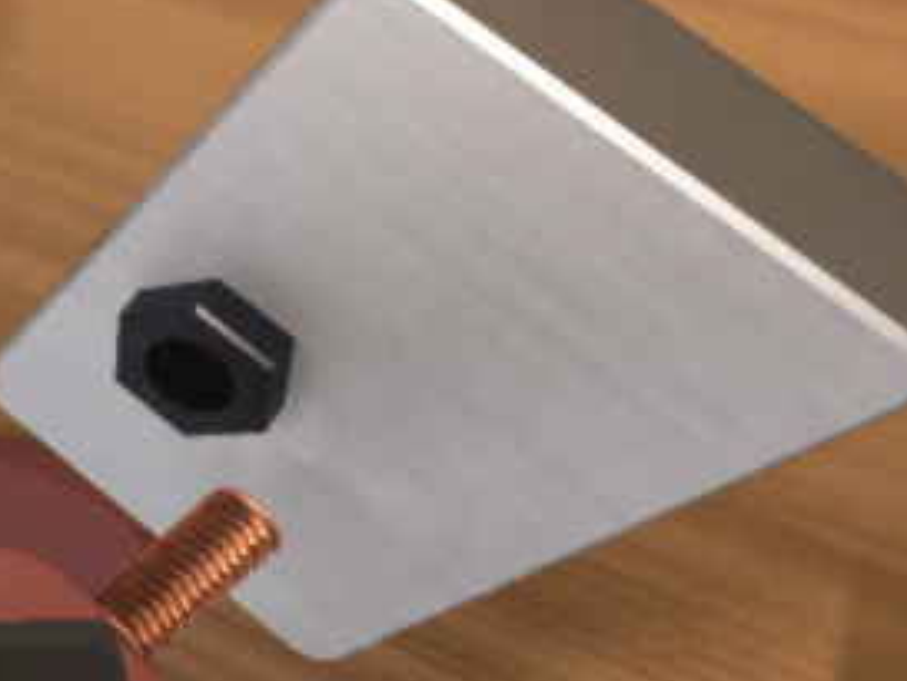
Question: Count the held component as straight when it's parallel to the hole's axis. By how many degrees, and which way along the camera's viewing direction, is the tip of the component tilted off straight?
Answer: 12° toward the camera
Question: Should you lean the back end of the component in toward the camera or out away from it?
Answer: toward
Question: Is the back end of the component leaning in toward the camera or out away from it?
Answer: away
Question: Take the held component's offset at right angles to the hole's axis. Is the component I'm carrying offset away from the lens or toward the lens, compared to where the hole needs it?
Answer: It's offset away from the lens.
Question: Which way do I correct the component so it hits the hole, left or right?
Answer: left
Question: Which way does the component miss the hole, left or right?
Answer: right
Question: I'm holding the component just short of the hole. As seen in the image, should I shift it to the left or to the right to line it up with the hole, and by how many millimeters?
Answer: To the left, 11.4 mm
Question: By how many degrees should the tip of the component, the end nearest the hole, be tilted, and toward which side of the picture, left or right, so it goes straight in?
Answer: 12° to the left
